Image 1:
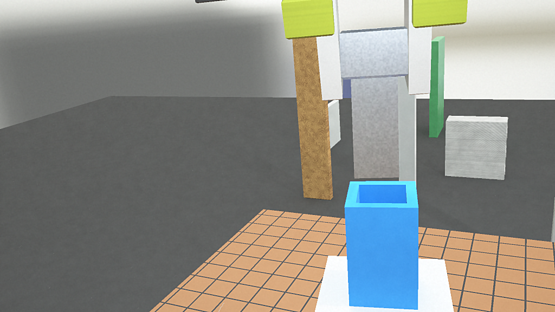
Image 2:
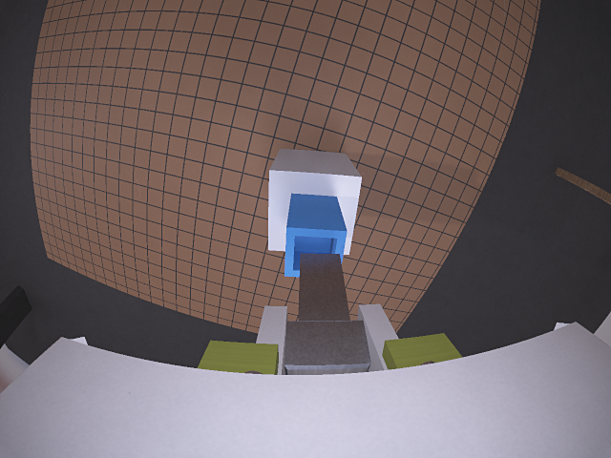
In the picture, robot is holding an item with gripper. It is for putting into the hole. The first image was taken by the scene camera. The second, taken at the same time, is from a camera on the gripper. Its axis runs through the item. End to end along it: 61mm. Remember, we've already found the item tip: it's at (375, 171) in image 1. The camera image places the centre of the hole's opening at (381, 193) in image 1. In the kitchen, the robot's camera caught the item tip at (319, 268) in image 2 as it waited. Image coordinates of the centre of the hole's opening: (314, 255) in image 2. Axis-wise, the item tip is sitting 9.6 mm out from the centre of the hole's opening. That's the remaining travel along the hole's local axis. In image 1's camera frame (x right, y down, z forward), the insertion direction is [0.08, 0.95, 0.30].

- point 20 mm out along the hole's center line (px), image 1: (380, 150)
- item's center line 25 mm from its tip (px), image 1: (374, 115)
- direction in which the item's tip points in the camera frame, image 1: [0.07, 0.97, 0.24]
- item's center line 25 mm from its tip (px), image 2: (321, 307)
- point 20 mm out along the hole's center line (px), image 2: (315, 279)
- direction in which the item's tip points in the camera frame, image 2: [0.00, -0.53, 0.85]
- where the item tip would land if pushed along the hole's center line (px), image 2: (318, 257)
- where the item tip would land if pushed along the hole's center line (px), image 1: (376, 192)

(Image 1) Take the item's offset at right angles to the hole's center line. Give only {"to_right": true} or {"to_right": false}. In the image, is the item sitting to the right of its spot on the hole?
{"to_right": false}

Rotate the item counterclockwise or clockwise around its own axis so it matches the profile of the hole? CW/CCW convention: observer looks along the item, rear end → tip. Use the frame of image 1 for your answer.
clockwise

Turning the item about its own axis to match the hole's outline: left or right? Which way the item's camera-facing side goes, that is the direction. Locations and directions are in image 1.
left

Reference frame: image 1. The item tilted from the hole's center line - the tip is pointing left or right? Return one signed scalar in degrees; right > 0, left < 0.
0

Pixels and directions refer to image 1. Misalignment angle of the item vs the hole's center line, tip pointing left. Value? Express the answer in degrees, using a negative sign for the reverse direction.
0

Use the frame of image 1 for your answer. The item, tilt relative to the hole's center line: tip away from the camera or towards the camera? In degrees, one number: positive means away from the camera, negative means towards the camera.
-4

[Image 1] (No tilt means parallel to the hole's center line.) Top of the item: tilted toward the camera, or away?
Away
